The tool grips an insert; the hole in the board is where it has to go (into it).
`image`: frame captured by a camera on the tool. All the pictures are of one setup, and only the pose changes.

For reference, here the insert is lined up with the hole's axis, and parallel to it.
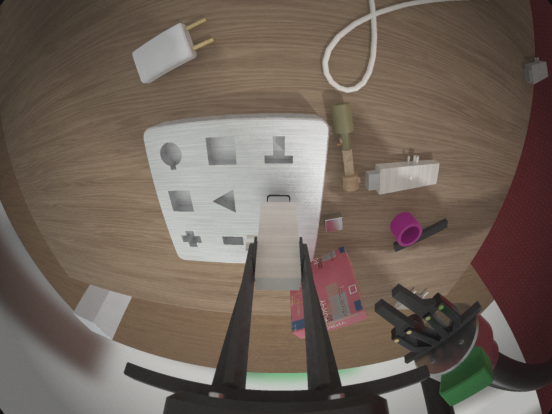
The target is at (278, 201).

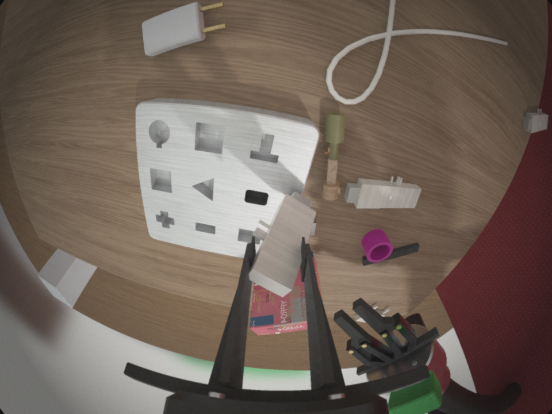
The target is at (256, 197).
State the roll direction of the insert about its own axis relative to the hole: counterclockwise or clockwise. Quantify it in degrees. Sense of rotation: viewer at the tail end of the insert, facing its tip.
15 degrees clockwise
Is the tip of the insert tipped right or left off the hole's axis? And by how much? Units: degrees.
16 degrees right
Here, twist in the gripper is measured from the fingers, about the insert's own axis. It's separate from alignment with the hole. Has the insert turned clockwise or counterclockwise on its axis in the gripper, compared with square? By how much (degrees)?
27 degrees clockwise
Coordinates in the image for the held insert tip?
(300, 200)
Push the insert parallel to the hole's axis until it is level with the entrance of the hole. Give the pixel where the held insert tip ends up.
(299, 198)

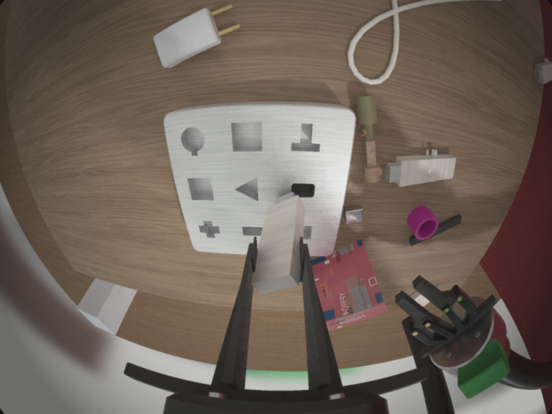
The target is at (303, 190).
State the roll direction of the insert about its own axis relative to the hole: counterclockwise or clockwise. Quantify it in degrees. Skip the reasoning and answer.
29 degrees counterclockwise
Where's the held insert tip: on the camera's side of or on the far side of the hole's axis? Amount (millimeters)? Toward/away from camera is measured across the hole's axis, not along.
5.8 mm to the far side
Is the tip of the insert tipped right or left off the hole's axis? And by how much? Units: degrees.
5 degrees right
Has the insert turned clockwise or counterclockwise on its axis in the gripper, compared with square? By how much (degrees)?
30 degrees counterclockwise
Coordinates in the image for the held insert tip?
(287, 199)
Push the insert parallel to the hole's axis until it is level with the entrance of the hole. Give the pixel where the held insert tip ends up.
(287, 198)

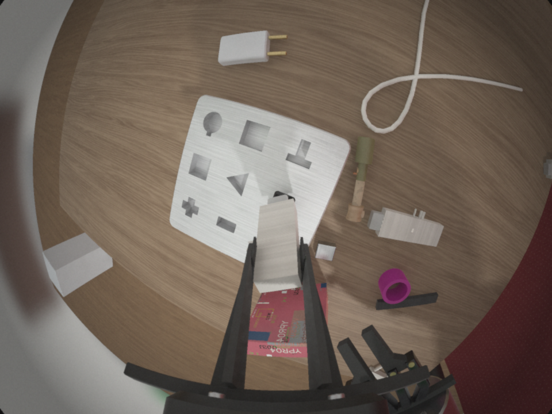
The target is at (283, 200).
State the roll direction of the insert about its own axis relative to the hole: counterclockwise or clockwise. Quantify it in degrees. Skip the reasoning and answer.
34 degrees counterclockwise
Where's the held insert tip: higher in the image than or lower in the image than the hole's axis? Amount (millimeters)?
0.9 mm higher
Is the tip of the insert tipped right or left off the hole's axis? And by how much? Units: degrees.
11 degrees left
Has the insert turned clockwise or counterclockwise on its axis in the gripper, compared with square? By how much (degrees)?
15 degrees counterclockwise
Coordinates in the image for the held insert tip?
(278, 201)
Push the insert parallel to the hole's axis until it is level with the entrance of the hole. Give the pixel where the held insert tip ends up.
(280, 199)

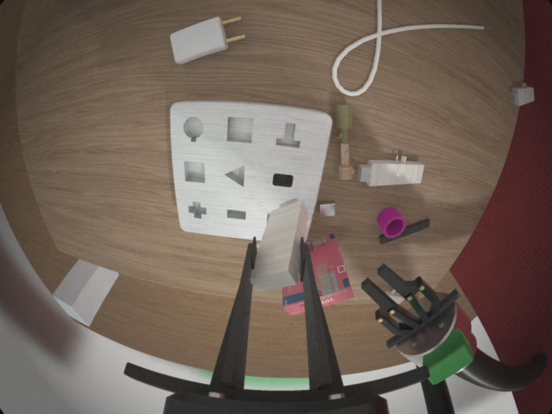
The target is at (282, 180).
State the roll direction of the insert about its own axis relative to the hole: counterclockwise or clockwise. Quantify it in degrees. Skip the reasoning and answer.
34 degrees counterclockwise
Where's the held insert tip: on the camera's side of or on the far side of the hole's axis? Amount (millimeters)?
8.4 mm to the far side
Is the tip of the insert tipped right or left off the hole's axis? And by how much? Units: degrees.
9 degrees right
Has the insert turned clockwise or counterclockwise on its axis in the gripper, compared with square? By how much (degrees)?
27 degrees counterclockwise
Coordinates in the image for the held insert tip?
(291, 205)
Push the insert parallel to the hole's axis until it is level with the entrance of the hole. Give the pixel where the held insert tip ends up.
(289, 188)

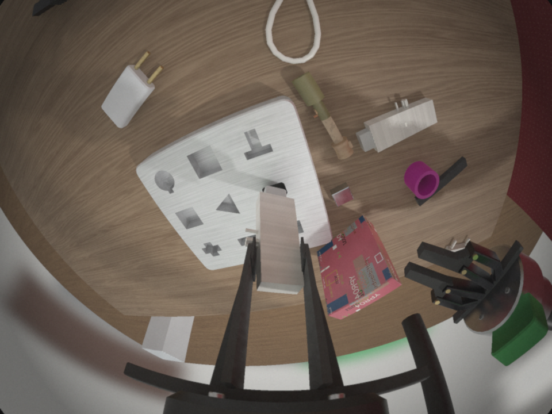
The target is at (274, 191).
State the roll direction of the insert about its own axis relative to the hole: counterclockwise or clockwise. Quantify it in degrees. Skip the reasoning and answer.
36 degrees clockwise
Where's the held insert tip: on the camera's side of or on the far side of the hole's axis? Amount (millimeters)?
1.7 mm to the camera's side
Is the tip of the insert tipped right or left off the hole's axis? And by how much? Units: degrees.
2 degrees left
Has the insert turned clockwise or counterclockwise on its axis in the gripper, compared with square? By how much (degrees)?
17 degrees clockwise
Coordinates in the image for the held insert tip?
(274, 192)
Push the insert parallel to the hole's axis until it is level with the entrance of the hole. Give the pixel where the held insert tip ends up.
(274, 189)

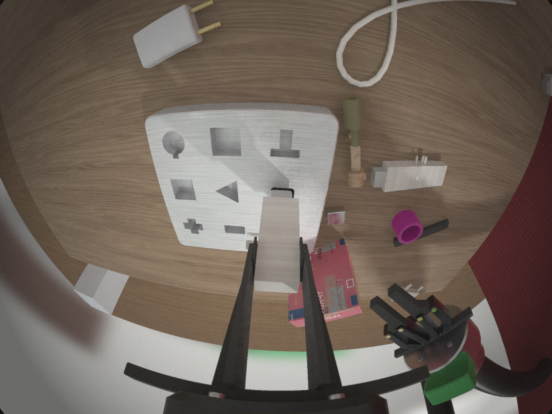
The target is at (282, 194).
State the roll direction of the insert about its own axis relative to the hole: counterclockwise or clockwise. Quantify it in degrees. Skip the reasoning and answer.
0 degrees
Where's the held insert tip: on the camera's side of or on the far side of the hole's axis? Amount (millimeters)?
0.0 mm
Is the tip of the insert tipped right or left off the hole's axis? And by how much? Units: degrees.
0 degrees
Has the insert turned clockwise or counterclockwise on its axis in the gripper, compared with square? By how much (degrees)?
2 degrees clockwise
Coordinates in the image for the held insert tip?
(281, 195)
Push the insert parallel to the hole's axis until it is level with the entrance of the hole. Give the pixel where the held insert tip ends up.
(281, 194)

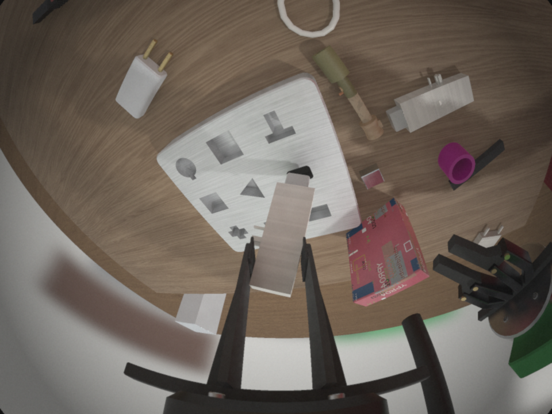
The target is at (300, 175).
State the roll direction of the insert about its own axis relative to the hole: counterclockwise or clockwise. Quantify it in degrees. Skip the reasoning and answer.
25 degrees clockwise
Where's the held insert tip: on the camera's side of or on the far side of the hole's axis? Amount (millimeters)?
2.1 mm to the camera's side
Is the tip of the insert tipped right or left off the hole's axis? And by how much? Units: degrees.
8 degrees right
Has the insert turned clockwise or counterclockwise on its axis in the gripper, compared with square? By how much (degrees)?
3 degrees counterclockwise
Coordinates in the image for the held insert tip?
(298, 178)
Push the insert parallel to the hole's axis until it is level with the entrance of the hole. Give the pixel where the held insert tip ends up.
(298, 172)
